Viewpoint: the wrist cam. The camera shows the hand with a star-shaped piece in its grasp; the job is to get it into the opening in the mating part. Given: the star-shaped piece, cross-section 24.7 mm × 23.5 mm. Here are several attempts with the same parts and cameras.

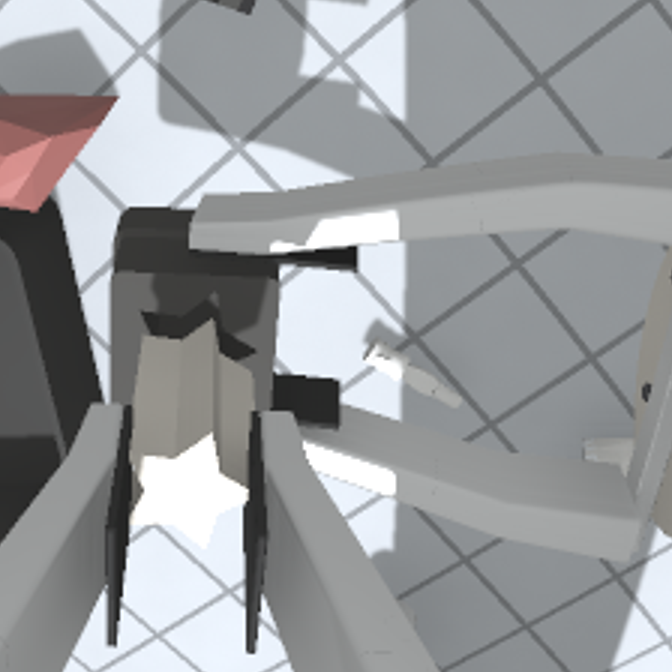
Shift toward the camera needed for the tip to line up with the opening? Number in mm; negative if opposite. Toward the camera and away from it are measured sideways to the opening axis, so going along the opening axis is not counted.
0.0
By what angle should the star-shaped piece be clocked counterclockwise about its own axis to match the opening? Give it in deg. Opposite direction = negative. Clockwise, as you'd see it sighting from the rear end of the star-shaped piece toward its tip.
0
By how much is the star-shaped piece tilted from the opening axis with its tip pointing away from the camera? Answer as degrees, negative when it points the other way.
0

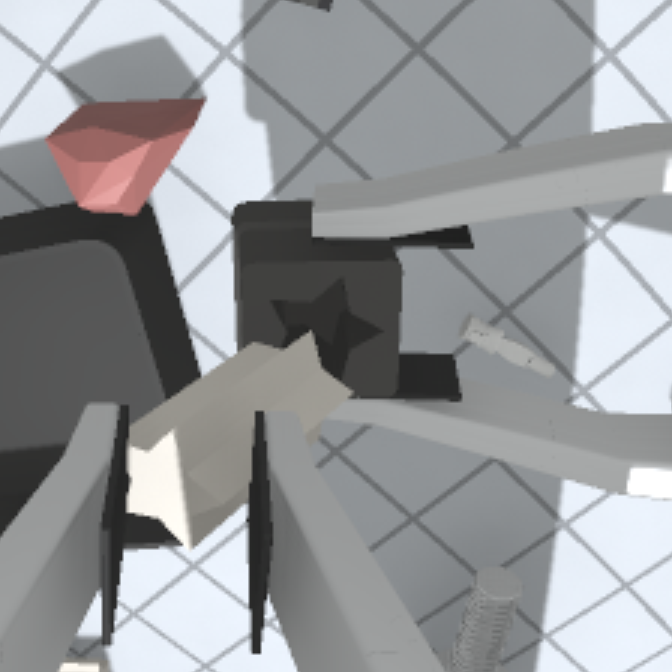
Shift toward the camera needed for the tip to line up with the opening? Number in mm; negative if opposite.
-2.7
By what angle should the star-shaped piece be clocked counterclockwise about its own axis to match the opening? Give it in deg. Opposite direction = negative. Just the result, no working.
-5

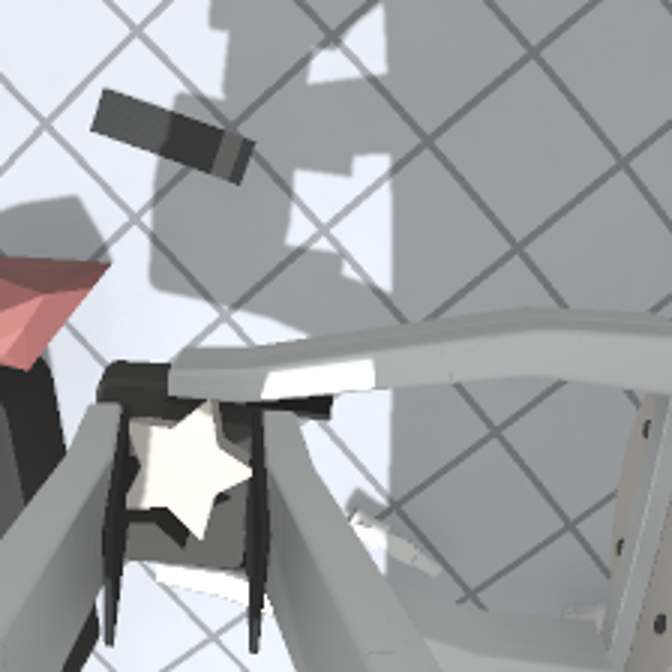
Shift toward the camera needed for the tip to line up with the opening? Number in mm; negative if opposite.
-11.9
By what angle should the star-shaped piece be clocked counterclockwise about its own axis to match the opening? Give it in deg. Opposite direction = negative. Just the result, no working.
-1
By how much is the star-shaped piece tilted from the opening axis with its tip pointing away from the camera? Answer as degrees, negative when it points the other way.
17

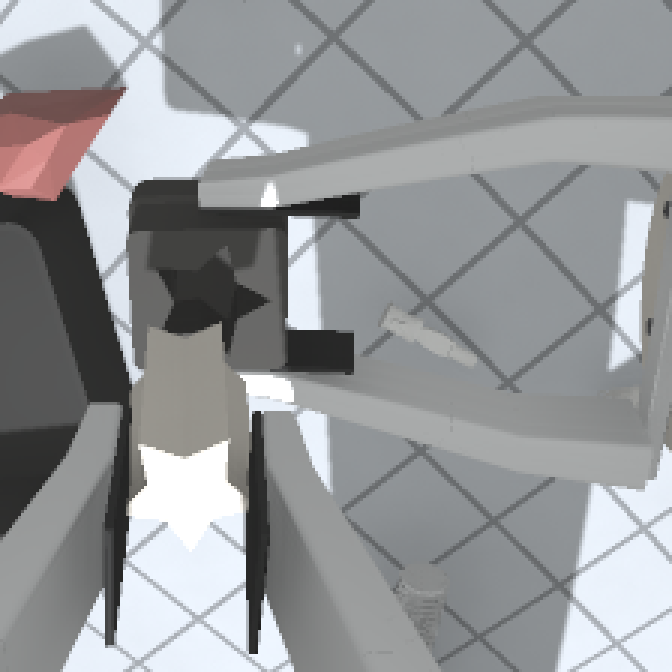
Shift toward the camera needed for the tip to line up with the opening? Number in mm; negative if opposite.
5.0
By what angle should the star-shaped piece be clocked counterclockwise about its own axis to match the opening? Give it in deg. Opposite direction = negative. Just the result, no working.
17
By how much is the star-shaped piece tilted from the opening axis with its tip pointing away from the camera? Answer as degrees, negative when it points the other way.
-2

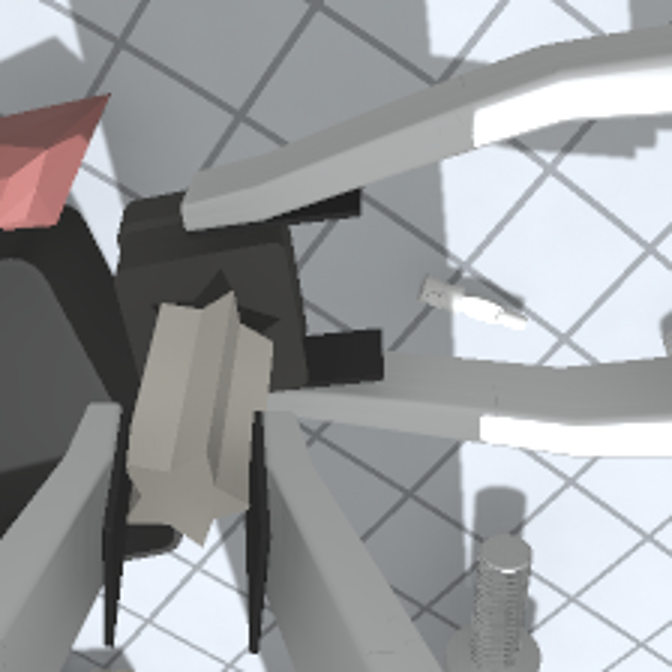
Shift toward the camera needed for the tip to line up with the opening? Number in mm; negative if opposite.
-2.3
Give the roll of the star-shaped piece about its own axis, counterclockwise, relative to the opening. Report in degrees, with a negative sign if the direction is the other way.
-14
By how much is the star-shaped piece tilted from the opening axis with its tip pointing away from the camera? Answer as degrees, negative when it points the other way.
-11

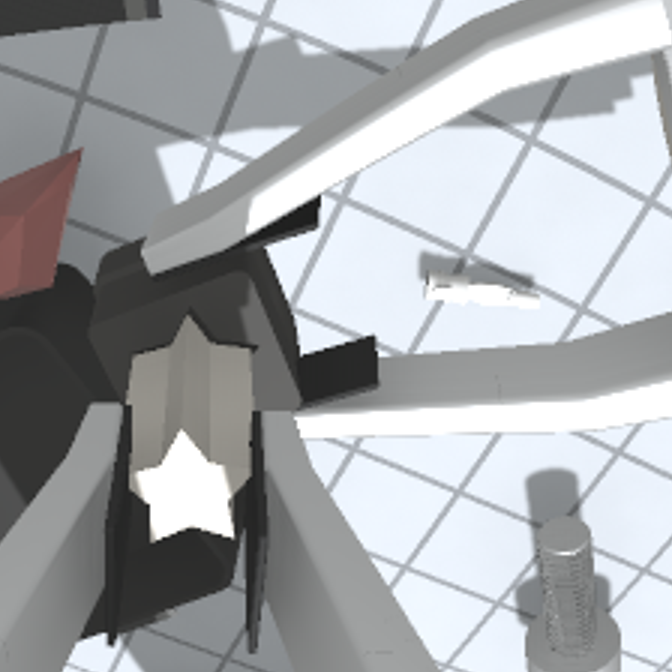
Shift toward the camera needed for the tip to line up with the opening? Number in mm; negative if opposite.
-0.5
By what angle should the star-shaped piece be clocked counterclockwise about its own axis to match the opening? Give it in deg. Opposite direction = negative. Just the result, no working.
0
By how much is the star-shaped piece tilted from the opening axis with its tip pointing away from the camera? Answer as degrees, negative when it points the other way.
0

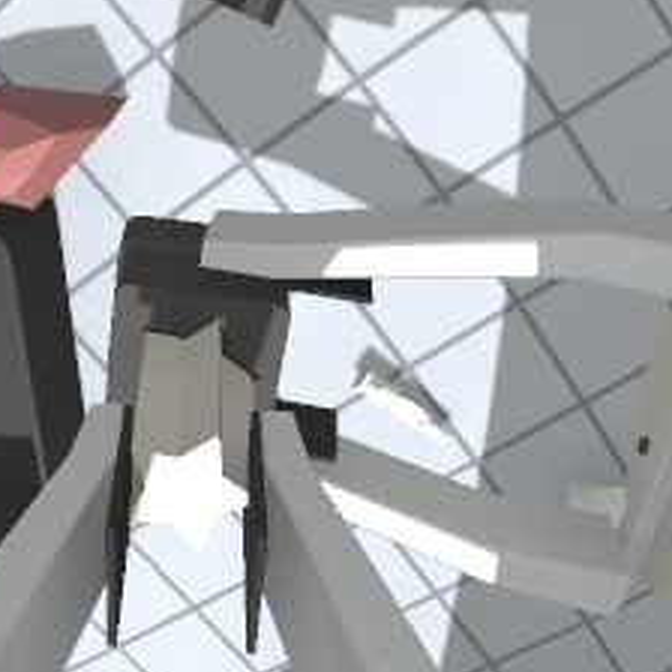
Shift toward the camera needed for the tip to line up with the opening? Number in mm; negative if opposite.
-0.6
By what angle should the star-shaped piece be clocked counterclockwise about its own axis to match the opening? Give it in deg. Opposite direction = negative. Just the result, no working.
0
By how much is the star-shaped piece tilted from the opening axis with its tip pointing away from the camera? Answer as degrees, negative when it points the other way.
0

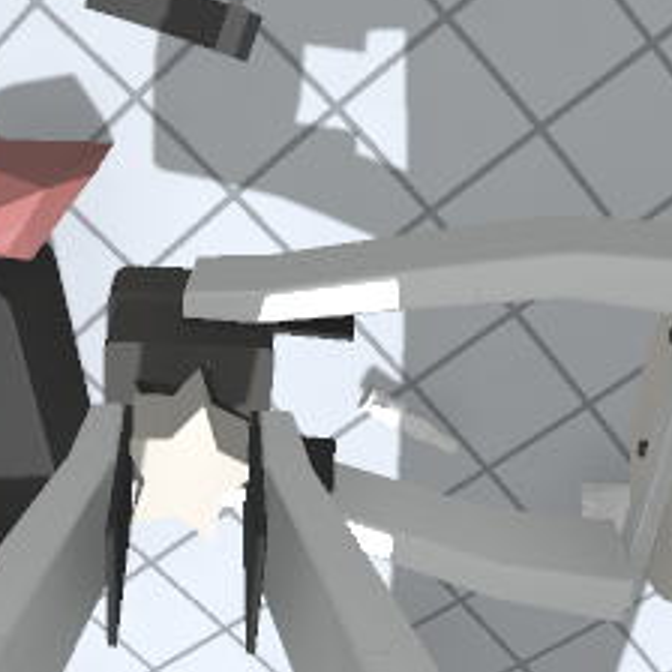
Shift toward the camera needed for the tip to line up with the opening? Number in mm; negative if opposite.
-0.4
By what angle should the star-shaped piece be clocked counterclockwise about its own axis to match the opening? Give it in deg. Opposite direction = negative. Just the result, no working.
-7
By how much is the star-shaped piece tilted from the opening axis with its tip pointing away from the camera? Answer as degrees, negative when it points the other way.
19
